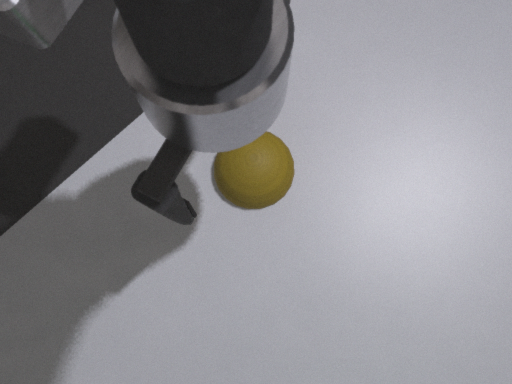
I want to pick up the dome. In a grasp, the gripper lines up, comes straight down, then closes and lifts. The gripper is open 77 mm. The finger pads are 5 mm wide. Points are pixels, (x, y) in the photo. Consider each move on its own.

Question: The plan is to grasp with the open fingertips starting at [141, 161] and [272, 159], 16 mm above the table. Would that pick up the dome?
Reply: No.

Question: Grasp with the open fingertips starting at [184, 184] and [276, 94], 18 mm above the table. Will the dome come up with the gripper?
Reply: No.
